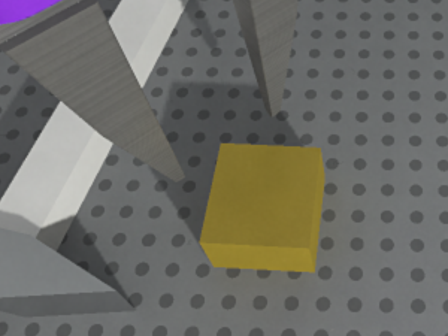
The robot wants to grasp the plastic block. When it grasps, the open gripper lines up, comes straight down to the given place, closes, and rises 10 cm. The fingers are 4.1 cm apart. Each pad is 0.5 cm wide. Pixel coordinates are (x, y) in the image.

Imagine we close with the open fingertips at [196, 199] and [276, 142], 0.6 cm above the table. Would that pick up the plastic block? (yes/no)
no
